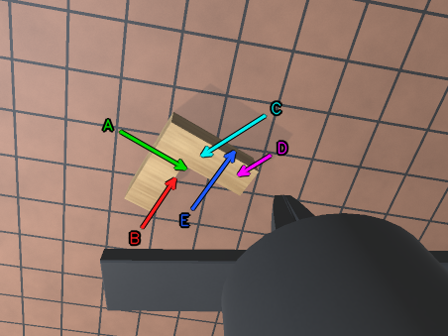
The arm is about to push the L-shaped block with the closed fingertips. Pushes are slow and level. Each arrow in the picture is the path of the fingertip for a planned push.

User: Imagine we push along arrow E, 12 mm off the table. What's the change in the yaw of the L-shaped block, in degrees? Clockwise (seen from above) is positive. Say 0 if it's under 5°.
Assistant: -30
